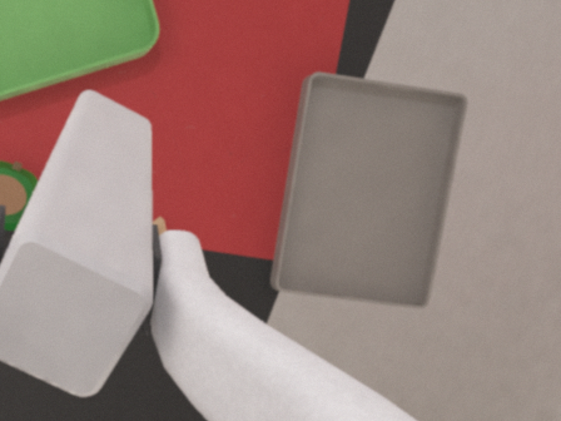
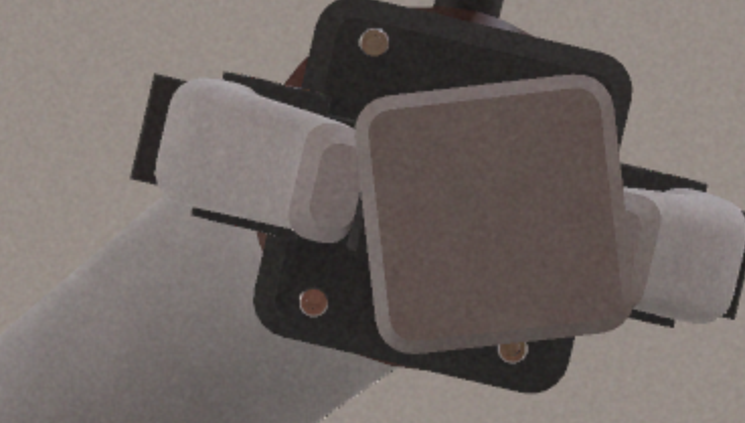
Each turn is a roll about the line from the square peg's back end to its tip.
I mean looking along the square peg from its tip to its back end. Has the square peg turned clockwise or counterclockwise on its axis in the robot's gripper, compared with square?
counterclockwise
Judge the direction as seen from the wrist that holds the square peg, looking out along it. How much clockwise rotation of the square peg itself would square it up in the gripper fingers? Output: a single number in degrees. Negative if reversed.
-19.7
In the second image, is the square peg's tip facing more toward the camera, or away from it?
toward
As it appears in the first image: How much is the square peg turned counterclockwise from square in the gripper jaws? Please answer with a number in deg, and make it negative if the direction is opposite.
-19.7
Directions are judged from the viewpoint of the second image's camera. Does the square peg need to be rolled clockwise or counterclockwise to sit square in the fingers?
clockwise
